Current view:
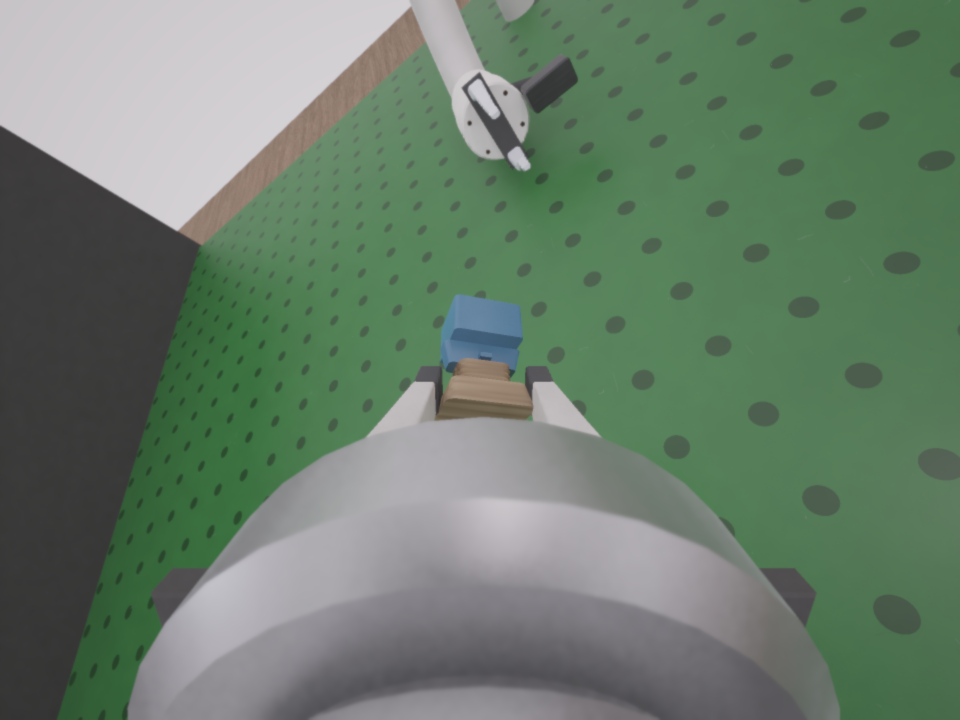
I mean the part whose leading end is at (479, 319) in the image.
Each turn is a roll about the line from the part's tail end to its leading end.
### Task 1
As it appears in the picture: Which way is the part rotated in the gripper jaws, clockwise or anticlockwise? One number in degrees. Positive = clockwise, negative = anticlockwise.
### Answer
17.2

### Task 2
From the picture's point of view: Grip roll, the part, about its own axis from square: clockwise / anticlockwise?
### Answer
clockwise

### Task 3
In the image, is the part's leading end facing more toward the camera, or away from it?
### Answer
away
